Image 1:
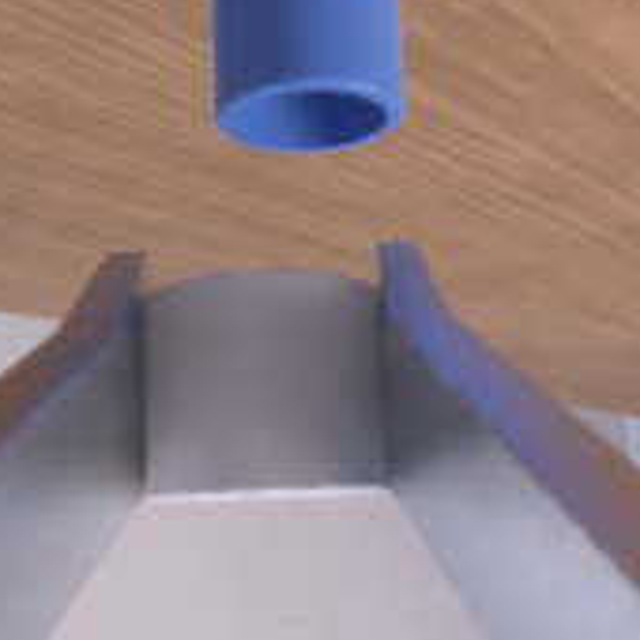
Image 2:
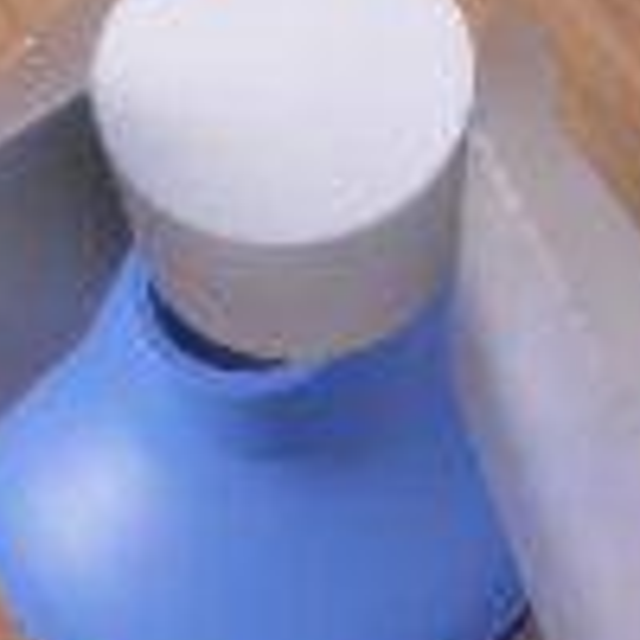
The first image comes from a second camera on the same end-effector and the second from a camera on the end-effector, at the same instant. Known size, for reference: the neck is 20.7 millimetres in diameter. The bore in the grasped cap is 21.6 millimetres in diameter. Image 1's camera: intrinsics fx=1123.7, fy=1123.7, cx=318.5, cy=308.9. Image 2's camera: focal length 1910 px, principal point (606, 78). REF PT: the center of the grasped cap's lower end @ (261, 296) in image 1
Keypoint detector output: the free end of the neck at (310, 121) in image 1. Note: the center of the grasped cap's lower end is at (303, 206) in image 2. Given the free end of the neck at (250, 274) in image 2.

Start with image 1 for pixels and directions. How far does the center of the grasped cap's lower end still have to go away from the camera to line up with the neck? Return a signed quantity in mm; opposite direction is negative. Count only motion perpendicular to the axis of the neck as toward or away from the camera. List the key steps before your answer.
Image 1: leading end at (261, 296), neck at (310, 121)
Image 2: leading end at (303, 206), neck at (250, 274)
Let g be the gap along the axis, d the offset away from image 1's camera, and s the offset to the right in image 1
s ≈ -5.8 mm
In image 1 it looks 17.6 mm out along the axis: 0.93 g + 0.37 d + 0.01 s = 17.6
In image 2 it looks 4.0 mm out along the axis: 0.39 g + 0.86 d + 0.33 s = 4.0
Solving: g = 19.8 mm, d = -2.1 mm
Answer: 2.1
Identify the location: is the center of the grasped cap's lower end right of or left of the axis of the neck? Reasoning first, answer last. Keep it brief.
Leading end at (261, 296), neck at (310, 121)
Gap along the axis ≈ 19.7 mm
Pushed straight on, it lands at (256, 116)
Its miss has a component of 54.1 px left
Scale that way ≈ 9.25 px/mm
Offset = 54.1 / 9.25 = 5.8 mm
Answer: left
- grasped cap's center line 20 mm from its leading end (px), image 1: (268, 491)
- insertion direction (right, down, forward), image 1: [-0.04, -0.98, 0.21]
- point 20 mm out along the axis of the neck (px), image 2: (228, 171)
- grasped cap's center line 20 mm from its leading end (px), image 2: (285, 73)
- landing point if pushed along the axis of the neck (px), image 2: (317, 304)
